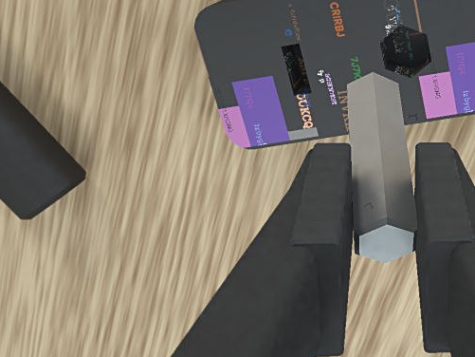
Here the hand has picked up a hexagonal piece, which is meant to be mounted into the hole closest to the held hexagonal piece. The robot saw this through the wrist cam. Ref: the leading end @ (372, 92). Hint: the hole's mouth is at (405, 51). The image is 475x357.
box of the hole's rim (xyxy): [380, 25, 431, 77]

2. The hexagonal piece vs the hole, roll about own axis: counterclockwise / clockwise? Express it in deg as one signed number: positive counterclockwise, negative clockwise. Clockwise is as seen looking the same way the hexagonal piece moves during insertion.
-13

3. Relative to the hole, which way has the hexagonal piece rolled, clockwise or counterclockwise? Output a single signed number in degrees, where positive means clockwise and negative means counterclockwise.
13
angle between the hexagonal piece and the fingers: 20 deg

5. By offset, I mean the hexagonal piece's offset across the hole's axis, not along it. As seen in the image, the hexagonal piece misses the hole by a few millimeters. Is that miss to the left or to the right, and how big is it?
To the left, 7 mm

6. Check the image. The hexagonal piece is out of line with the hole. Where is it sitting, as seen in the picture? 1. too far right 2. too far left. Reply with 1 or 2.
2
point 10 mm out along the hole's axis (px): (403, 58)
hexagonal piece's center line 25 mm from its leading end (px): (378, 155)

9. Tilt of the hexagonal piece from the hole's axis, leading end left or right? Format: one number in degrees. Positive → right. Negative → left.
-8
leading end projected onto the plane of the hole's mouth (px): (386, 57)

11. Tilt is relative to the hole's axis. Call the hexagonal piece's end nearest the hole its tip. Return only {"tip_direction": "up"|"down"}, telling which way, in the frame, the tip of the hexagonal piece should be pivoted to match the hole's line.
{"tip_direction": "down"}

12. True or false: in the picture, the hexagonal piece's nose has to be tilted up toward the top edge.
False

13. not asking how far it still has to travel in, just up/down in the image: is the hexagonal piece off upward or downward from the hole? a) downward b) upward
a

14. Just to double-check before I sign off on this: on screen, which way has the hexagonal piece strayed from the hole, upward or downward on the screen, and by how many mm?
Downward, 2 mm
